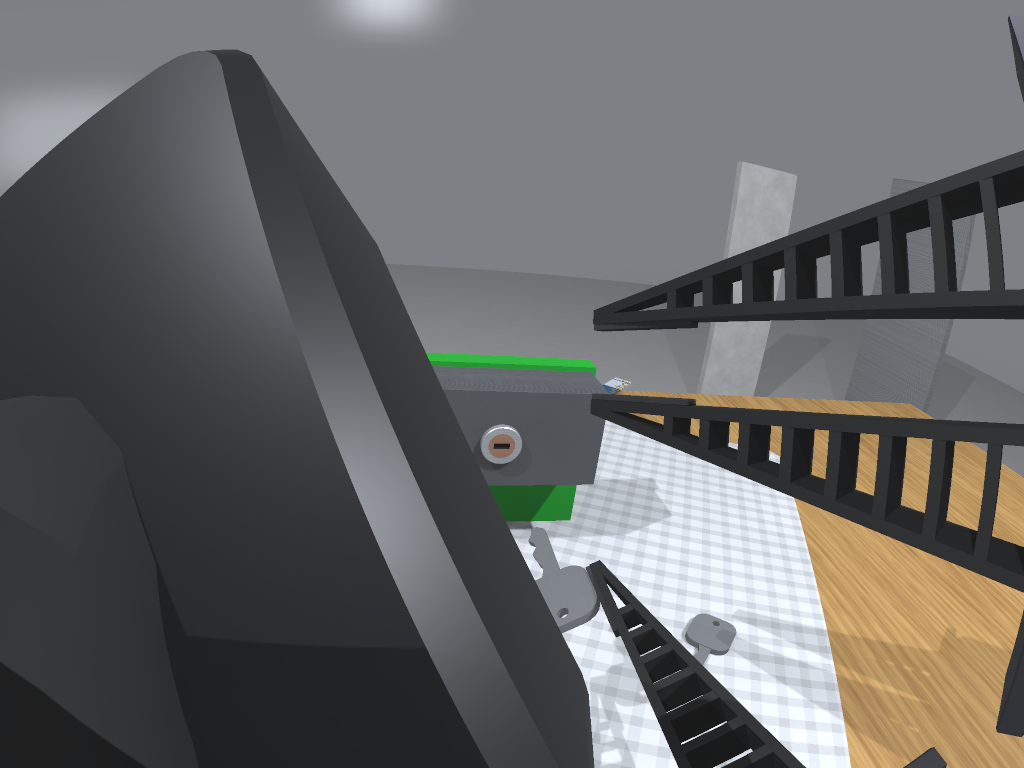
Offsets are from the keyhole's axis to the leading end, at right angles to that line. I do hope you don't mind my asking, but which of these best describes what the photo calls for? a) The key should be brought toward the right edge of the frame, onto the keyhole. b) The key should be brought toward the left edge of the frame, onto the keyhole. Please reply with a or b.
b

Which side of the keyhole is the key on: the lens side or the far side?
the lens side

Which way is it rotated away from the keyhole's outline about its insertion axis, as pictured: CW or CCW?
CCW

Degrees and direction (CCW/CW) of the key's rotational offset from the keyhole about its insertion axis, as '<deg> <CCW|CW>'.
29.3 CCW

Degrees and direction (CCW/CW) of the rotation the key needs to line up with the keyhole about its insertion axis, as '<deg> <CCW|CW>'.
29.3 CW
